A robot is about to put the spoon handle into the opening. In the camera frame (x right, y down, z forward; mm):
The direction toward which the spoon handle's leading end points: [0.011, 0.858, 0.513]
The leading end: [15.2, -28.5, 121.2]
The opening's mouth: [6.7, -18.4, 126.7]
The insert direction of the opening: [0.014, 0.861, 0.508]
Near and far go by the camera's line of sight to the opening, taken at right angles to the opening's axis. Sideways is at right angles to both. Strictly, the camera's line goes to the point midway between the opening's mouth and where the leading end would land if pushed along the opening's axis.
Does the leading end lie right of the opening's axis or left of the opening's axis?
Right

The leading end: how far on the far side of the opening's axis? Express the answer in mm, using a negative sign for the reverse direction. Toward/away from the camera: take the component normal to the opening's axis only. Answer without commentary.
1.1

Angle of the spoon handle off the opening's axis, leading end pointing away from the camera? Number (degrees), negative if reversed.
0

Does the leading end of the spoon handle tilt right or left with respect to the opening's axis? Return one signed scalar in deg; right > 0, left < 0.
0
